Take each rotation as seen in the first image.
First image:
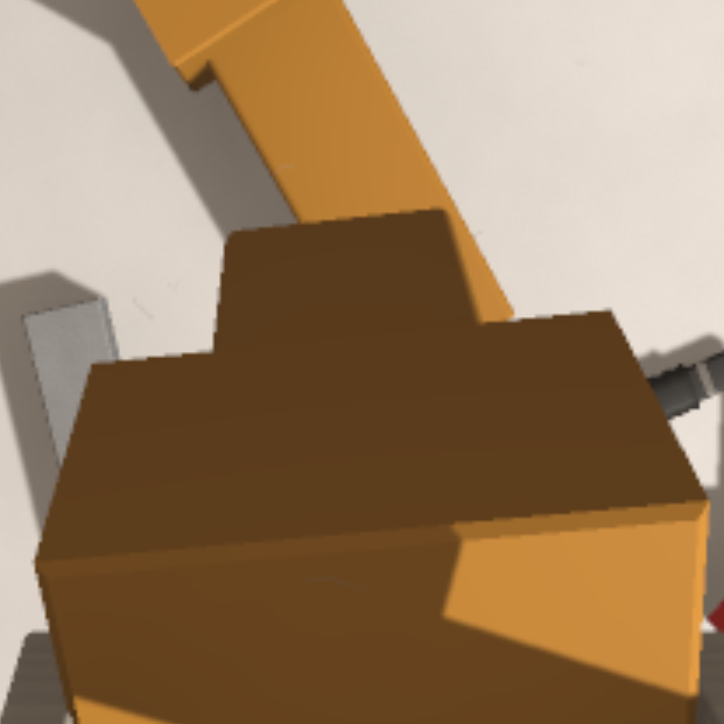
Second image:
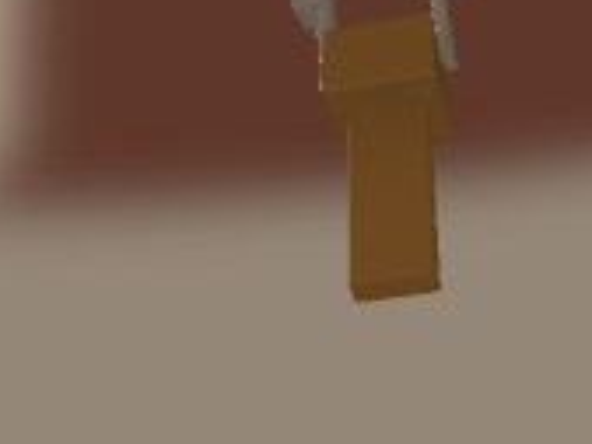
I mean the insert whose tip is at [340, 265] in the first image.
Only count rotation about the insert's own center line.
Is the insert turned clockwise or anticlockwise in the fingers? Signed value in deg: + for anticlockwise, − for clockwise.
7
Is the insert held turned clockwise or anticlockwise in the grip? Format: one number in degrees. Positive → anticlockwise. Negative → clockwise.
7
